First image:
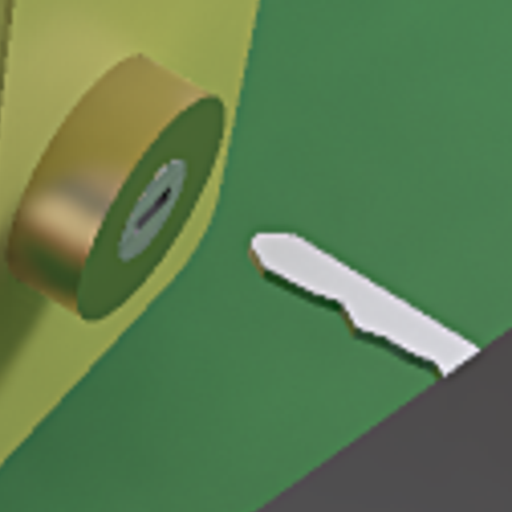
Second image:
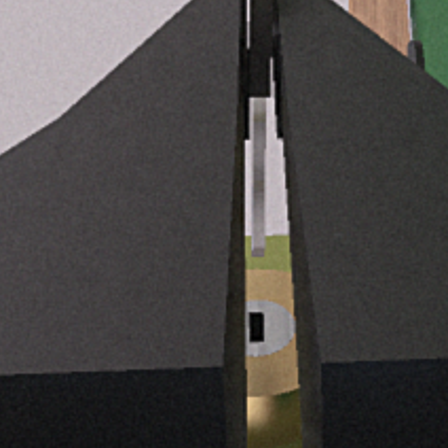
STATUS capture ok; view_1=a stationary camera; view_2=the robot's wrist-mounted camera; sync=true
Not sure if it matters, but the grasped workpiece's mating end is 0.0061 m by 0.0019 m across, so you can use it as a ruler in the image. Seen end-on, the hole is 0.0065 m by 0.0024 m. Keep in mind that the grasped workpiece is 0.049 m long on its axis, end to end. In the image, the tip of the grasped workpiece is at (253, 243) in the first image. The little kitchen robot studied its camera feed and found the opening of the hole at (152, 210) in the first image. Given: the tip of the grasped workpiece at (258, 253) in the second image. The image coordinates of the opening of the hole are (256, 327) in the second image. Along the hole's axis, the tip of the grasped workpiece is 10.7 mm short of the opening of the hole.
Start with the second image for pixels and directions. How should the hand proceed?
Swing the grasped workpiece's back end 2° left, pivoting on its tip. Shift the grasped workpiece 0.7 mm left and 3.6 mm closer to the camera. Then push it straight in.
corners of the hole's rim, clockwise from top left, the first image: (170, 184), (168, 199), (133, 235), (136, 221)
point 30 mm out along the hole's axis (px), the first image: (390, 352)
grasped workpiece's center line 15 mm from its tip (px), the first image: (372, 317)
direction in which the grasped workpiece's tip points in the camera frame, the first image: [-0.78, -0.54, 0.31]
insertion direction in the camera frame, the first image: [-0.78, -0.52, 0.35]
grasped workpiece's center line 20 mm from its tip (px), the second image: (259, 138)
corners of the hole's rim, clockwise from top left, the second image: (248, 312), (263, 312), (264, 342), (248, 343)
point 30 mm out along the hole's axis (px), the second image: (249, 156)
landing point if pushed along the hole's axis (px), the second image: (260, 310)
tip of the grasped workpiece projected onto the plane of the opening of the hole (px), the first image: (170, 194)
